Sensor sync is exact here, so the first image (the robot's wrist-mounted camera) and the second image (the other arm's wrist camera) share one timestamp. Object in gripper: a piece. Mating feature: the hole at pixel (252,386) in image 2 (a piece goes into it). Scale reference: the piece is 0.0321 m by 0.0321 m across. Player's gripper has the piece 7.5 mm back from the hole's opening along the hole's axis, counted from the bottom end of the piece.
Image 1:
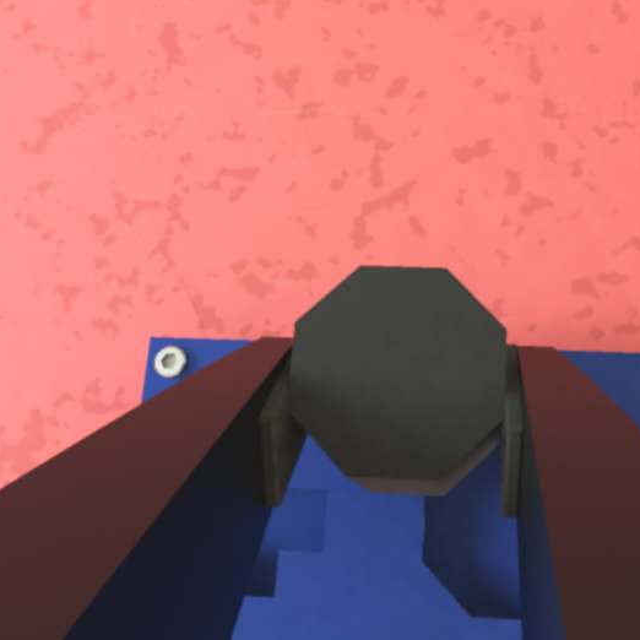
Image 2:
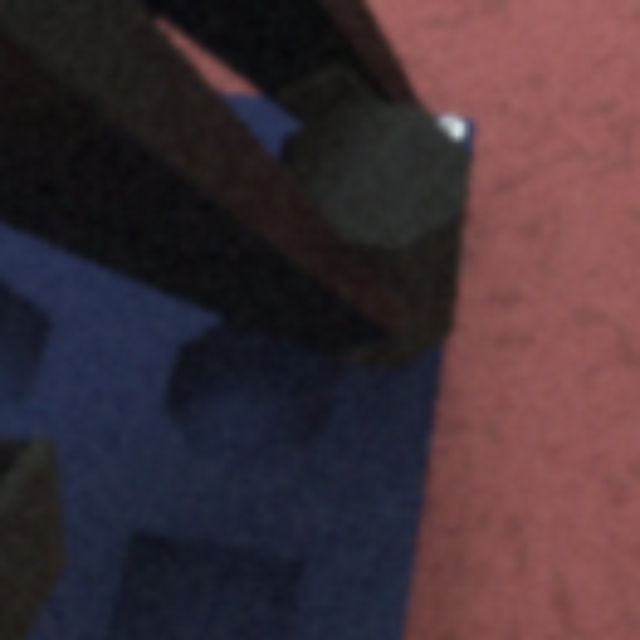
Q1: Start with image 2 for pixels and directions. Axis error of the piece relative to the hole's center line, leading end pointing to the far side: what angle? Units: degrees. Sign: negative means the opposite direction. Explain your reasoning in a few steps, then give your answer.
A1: Leading end at (375, 297)
30 mm back along its center line: (376, 200)
If it were straight, that would be at (376, 200)
The difference has a component of 0.0 px to the far side
At about 4.36 px/mm, that's 0.0 / 4.36 = 0.0 mm
Its rear end leans asin(0.0 / 30) = 0° that way
=> 0

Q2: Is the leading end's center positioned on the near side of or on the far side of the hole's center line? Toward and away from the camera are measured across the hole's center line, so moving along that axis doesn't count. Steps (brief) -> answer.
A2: Leading end at (375, 297), hole at (252, 386)
Gap along the axis ≈ 7.5 mm
Pushed straight in, it lands at (374, 318)
Its miss has a component of 60.4 px to the far side
Scale that way ≈ 4.27 px/mm
Offset = 60.4 / 4.27 = 14.1 mm
=> far side

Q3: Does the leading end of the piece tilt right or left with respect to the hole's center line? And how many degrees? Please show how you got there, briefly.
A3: Leading end at (375, 297)
30 mm back along its center line: (376, 200)
If it were straight, that would be at (376, 200)
The difference has a component of 0.0 px right
At about 5.6 px/mm, that's 0.0 / 5.6 = 0.0 mm
Its rear end leans asin(0.0 / 30) = 0° that way
=> 0°
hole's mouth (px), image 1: (508, 528)
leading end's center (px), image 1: (412, 409)
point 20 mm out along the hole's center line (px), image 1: (514, 526)
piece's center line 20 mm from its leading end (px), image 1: (405, 390)
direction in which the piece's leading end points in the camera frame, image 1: [0.04, 0.27, 0.96]
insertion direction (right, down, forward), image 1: [0.04, 0.27, 0.96]
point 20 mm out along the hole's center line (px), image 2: (244, 329)
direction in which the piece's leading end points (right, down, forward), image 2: [-0.03, 0.51, 0.86]
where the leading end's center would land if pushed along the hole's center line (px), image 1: (414, 415)

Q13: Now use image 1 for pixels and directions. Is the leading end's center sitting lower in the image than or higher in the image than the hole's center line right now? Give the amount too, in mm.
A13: 22.1 mm higher

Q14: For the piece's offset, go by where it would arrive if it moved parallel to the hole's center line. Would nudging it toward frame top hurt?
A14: Yes

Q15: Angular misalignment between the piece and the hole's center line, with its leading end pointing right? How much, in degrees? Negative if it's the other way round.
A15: 0
